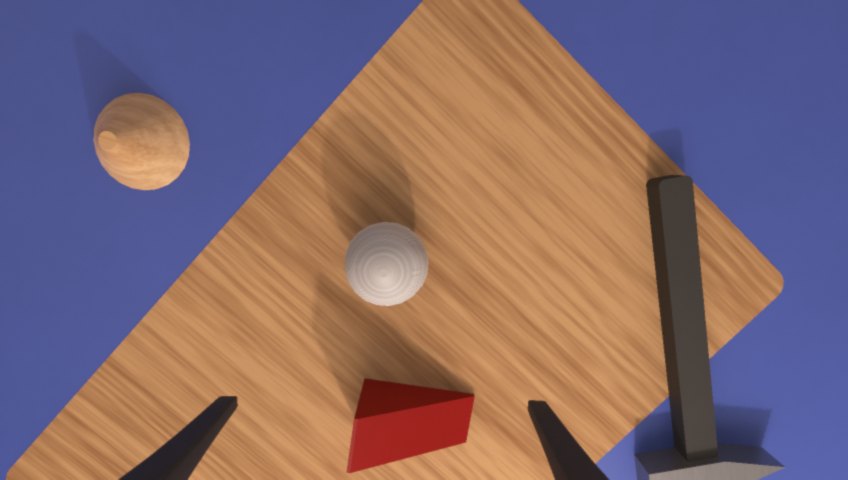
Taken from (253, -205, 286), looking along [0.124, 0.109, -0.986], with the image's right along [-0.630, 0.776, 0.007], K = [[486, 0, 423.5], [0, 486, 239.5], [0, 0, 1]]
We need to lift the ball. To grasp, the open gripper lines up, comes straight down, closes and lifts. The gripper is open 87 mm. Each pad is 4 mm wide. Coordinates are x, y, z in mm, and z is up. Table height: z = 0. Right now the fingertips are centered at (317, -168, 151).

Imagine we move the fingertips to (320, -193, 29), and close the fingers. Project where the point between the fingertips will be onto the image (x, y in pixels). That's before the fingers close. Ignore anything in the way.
(360, 269)

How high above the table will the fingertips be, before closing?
29 mm

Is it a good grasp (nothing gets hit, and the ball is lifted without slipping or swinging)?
Yes.

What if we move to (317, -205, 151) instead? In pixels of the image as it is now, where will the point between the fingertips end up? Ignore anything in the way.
(284, 330)

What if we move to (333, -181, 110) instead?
(338, 363)

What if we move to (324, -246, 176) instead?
(92, 287)

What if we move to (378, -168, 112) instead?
(294, 467)

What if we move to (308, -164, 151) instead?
(411, 389)

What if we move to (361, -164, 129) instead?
(319, 472)

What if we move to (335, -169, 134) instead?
(352, 417)

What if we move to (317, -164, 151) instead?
(393, 411)
